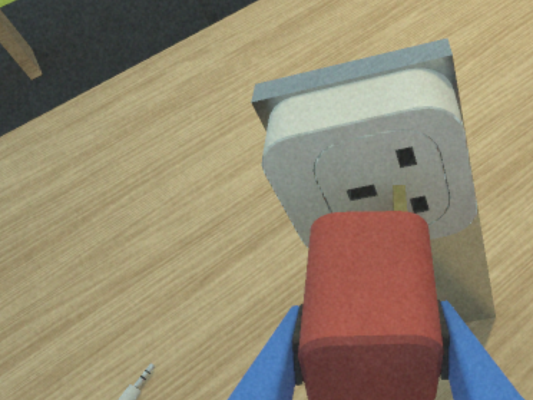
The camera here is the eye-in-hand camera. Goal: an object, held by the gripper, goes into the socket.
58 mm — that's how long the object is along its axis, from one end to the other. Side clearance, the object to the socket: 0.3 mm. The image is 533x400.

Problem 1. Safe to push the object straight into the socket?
Not yet. Roll the object 14° counterclockwise, as seen from its back end. Move the object 5 mm right and 12 mm to the near side. Then push it straight in.
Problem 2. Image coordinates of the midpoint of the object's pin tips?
[369, 214]
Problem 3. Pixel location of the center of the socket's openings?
[384, 188]
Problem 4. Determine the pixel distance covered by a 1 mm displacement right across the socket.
3.1
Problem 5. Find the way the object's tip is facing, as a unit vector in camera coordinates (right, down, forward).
[-0.03, -0.69, 0.73]
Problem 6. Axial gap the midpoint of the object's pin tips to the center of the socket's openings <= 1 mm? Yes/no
Yes
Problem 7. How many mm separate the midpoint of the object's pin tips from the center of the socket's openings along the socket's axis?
0 mm
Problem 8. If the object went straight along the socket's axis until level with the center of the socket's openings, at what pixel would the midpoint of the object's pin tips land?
[369, 213]
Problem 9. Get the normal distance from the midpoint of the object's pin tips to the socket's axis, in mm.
13 mm
